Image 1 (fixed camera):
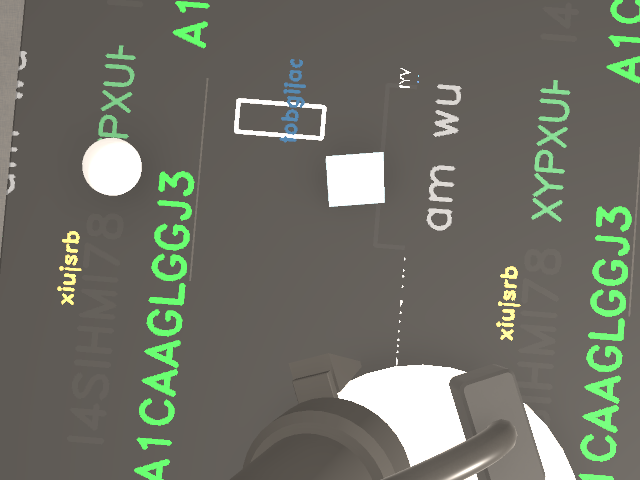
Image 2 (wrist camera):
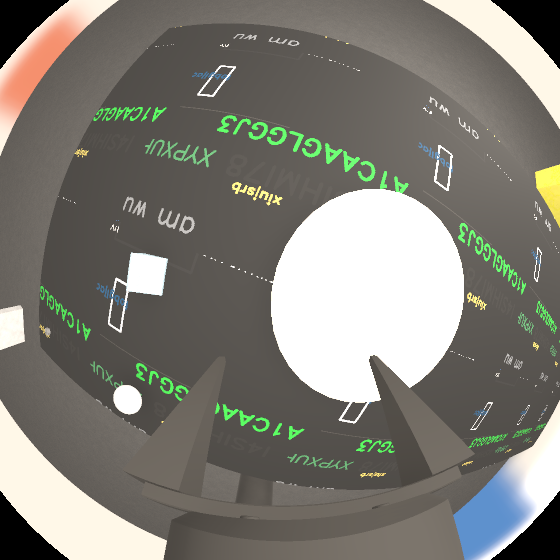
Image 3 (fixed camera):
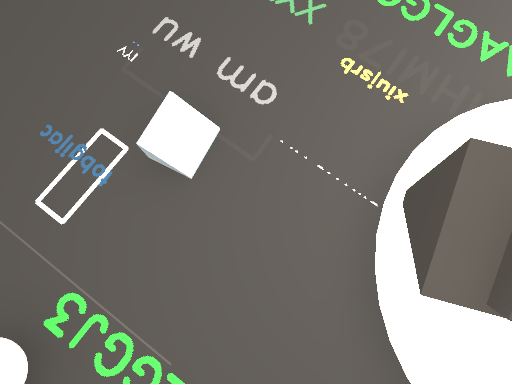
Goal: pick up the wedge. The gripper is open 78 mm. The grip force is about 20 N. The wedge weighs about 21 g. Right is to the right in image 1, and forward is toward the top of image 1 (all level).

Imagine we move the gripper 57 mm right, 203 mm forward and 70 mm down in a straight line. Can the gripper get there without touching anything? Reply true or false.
true
